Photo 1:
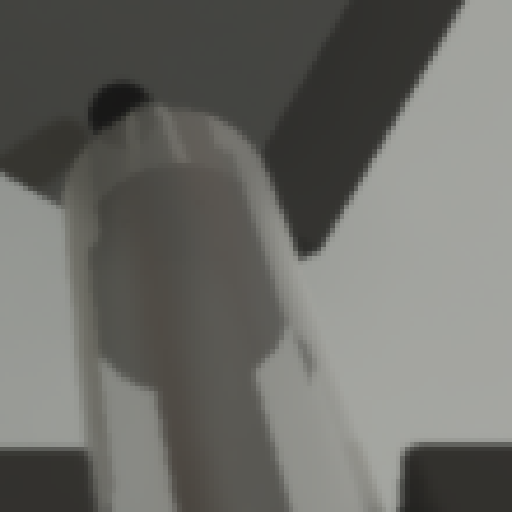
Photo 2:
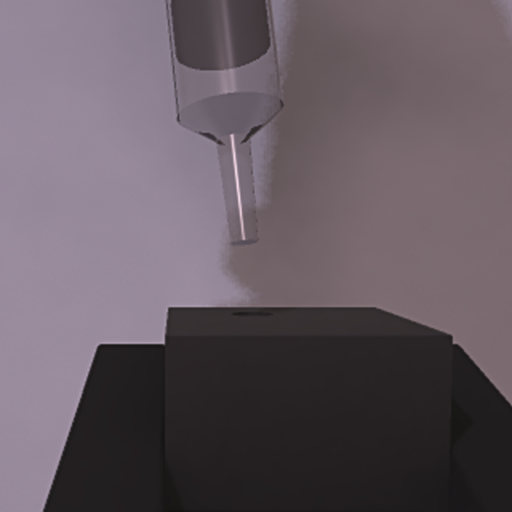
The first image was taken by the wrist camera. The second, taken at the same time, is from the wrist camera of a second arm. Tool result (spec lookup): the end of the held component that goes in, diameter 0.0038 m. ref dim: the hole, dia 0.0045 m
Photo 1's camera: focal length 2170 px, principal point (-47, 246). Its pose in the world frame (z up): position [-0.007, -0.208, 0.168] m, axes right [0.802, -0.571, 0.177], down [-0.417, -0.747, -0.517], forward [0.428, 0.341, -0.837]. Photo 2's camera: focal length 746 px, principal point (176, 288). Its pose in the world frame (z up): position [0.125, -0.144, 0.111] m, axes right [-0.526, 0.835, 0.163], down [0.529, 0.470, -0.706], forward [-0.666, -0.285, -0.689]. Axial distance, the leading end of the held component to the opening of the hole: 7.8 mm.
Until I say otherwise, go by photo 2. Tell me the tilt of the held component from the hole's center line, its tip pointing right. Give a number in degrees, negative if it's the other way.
6.7
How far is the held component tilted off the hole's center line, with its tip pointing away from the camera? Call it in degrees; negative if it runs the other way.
-11.6
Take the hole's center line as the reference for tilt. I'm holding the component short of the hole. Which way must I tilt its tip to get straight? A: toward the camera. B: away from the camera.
B
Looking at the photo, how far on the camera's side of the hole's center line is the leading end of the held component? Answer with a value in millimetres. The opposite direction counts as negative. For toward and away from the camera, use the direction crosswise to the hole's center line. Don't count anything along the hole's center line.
1
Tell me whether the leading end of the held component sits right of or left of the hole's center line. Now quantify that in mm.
left, 1 mm
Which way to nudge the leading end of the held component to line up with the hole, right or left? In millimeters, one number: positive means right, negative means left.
1
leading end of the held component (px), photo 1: (149, 126)
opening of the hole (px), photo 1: (122, 115)
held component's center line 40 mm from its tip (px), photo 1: (209, 401)
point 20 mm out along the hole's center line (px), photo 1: (150, 144)
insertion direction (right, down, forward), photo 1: [0.00, -0.15, 0.99]
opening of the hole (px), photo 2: (252, 314)
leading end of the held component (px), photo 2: (244, 242)
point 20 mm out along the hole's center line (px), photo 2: (253, 129)
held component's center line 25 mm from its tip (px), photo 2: (220, 26)
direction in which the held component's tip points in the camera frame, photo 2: [0.10, 0.99, -0.14]
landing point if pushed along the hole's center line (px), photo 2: (244, 314)
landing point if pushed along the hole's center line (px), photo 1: (138, 115)
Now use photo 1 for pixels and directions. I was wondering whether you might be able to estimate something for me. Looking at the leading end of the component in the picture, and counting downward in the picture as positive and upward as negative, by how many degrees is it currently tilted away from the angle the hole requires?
-13.3°
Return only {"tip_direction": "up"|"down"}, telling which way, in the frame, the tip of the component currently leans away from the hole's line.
{"tip_direction": "up"}
